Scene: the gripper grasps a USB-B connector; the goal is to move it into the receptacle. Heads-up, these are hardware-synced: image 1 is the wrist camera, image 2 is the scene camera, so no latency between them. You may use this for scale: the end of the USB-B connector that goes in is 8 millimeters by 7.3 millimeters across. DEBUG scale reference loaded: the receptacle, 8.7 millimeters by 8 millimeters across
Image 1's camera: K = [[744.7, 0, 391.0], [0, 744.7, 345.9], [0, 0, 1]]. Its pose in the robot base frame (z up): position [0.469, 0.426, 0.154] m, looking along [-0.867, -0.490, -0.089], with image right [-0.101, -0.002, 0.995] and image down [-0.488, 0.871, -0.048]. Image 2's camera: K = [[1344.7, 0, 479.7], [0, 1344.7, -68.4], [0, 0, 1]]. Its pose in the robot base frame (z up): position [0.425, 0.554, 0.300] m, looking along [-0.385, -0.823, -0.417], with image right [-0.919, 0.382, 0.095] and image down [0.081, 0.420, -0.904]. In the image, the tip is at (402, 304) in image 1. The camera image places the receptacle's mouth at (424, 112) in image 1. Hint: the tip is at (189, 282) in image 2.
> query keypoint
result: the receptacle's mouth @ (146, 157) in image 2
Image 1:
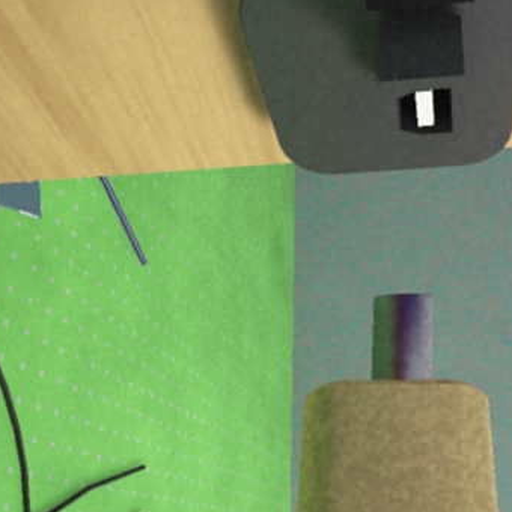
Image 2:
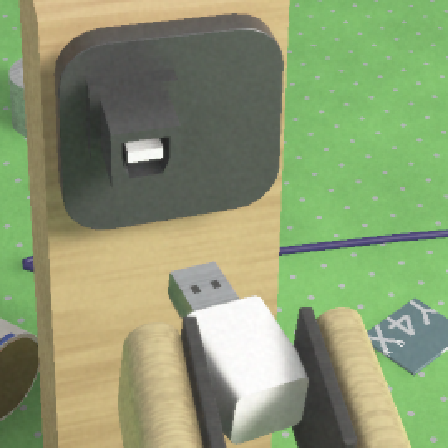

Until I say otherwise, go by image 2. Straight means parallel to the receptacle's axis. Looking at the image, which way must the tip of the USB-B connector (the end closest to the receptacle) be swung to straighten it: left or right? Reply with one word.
right
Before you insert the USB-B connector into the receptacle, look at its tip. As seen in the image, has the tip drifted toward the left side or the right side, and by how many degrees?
The left side, 10 degrees
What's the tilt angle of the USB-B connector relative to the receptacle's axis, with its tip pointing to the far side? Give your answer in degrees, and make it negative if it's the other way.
-5
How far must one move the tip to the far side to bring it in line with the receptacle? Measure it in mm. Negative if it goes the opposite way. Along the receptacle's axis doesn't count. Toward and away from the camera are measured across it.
-3.9
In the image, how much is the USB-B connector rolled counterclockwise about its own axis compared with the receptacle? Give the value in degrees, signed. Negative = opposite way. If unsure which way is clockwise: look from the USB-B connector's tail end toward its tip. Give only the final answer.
-5
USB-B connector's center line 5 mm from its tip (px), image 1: (402, 341)
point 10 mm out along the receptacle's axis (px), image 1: (426, 163)
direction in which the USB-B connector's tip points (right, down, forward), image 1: [0.02, -0.95, 0.31]
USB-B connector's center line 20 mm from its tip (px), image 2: (239, 361)
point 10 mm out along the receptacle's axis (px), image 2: (156, 188)
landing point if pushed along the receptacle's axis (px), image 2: (154, 172)
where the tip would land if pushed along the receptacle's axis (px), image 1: (401, 122)
